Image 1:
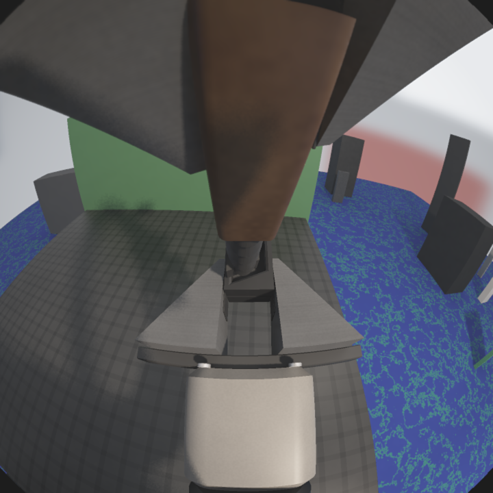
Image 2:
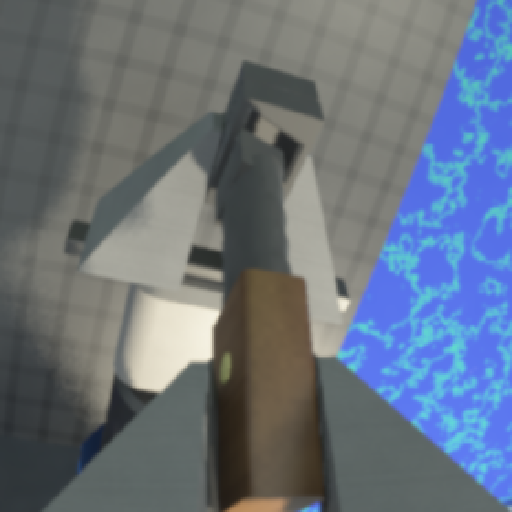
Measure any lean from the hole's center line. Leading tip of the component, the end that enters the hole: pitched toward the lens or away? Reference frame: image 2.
Toward the lens
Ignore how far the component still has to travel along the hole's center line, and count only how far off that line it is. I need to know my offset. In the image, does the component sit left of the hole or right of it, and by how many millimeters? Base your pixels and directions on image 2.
Left of it, 2.9 mm
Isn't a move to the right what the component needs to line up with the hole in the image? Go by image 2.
Yes
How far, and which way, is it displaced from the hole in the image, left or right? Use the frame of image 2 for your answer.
2.9 mm left
